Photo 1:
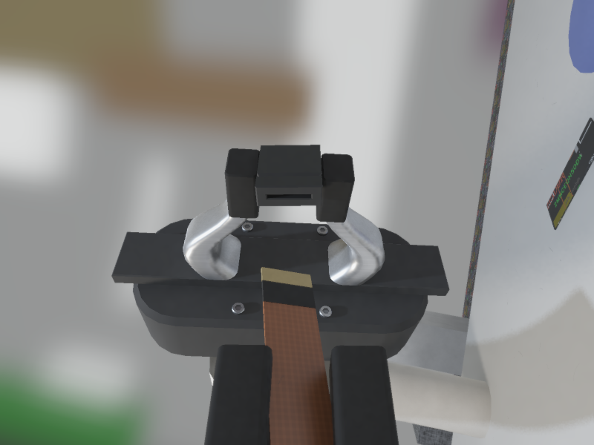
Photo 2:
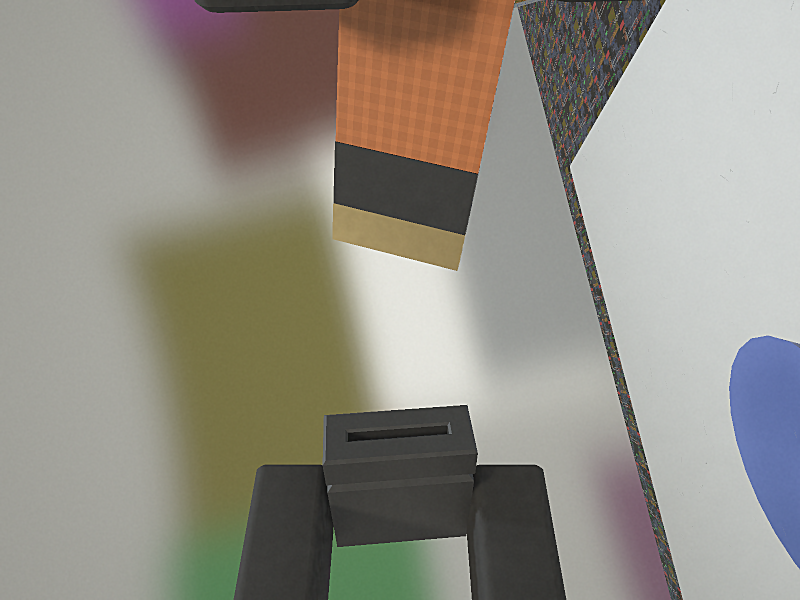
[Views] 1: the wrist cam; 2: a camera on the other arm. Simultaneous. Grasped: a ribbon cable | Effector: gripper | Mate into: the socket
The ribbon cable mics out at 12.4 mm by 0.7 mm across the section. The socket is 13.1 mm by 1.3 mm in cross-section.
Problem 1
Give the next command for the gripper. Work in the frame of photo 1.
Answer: Tilt the ribbon cable's rear end 6° left, pivoting on its tip. Twist it 21° counterclockwise, as seen from its rear end. Then slide it straight in.

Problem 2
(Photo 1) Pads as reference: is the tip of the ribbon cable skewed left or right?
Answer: left

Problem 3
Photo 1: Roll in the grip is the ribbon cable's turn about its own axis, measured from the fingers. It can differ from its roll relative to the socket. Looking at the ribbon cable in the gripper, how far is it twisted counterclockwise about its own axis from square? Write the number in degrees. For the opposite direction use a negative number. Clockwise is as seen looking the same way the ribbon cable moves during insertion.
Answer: -20
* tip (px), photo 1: [286, 271]
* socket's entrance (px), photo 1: [289, 196]
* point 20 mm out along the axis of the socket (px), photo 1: [287, 245]
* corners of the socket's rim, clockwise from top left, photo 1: [266, 195], [311, 194], [311, 198], [266, 198]
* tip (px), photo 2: [394, 252]
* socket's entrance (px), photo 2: [398, 431]
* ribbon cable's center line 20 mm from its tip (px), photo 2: [421, 28]
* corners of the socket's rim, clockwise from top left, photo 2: [347, 431], [447, 423], [449, 432], [347, 440]
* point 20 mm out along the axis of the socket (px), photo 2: [396, 318]
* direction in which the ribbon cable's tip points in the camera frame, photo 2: [-0.10, 0.76, 0.65]
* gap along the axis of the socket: 28.8 mm
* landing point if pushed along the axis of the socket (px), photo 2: [398, 433]
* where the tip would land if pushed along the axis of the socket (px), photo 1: [289, 197]

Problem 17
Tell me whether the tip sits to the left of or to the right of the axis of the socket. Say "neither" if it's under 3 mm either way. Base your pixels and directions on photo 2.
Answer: neither
